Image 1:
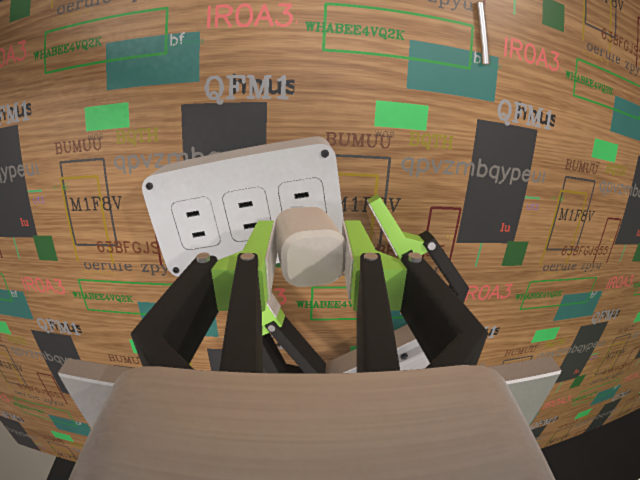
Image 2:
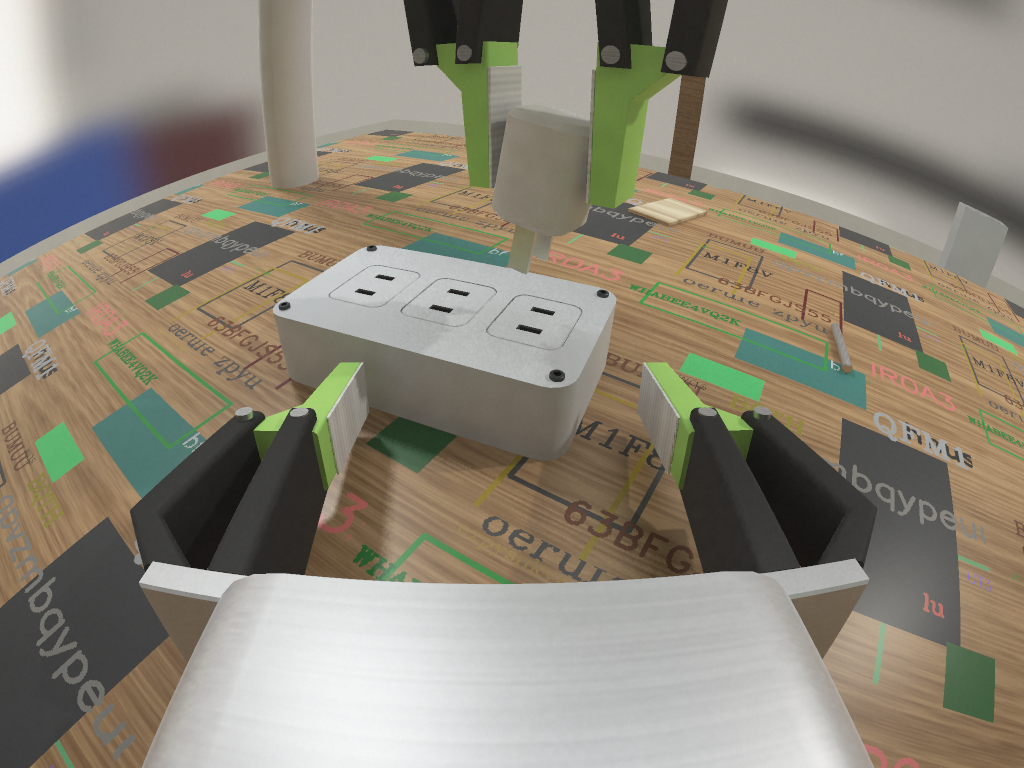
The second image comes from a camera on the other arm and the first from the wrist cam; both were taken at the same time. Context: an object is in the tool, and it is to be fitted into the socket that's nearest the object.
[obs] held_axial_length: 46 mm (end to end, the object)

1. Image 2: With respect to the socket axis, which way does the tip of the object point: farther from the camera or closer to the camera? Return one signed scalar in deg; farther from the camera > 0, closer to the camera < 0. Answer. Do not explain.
+3
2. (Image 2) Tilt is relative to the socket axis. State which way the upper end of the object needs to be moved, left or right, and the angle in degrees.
Left, 8 degrees
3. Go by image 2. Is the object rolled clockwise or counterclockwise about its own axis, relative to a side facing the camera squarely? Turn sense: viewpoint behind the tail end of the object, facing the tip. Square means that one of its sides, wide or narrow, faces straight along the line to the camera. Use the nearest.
clockwise
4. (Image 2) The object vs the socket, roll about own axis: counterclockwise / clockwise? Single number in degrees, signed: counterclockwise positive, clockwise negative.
-8
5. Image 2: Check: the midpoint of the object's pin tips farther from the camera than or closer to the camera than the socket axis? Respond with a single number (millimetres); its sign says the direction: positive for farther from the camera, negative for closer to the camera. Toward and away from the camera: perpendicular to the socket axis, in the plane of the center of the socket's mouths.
+2
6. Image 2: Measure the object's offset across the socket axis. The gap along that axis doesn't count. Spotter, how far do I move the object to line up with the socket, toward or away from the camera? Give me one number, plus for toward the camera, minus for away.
+2 mm
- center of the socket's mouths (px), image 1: (303, 206)
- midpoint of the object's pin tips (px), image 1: (296, 219)
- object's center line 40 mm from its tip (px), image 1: (312, 254)
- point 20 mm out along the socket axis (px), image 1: (304, 219)
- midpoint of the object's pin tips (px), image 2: (528, 263)
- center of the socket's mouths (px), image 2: (536, 319)
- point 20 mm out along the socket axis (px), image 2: (540, 262)
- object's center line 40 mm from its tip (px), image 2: (556, 137)
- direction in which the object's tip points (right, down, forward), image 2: [-0.18, 0.74, 0.65]
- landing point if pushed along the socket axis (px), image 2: (525, 316)
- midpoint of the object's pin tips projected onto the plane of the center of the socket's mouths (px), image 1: (296, 206)
